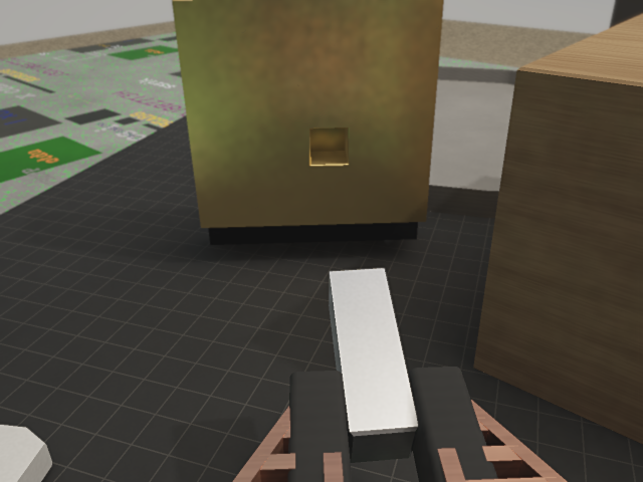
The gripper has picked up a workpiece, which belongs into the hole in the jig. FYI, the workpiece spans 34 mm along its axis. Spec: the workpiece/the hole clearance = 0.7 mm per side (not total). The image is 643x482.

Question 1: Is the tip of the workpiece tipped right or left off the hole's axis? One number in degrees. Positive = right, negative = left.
-1
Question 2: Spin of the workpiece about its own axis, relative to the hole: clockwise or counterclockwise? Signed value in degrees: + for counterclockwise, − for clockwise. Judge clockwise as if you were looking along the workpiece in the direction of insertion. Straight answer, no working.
0
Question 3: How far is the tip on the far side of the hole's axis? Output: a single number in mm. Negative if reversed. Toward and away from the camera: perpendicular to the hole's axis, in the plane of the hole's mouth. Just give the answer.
+1
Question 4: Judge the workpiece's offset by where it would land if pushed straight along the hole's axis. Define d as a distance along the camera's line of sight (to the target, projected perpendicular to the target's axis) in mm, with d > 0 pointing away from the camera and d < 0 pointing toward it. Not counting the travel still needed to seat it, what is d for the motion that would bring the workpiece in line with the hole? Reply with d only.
-1
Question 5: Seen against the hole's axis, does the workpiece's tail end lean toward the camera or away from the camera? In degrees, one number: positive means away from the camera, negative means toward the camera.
+17
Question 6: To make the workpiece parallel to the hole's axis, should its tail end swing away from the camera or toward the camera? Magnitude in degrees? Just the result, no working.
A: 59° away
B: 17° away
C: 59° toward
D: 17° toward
D
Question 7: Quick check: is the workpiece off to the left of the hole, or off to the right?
It's off to the right.
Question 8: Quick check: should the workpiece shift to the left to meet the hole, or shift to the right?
It should shift to the left.
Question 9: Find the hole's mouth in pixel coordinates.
(329, 146)
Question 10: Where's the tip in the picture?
(355, 285)
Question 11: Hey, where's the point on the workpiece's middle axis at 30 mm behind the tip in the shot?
(378, 423)
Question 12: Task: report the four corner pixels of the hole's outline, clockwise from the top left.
(310, 129), (348, 128), (347, 164), (310, 165)
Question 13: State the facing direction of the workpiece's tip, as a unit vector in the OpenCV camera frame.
[-0.09, -0.71, 0.70]
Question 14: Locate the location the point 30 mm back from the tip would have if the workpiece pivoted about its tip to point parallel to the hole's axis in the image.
(371, 390)
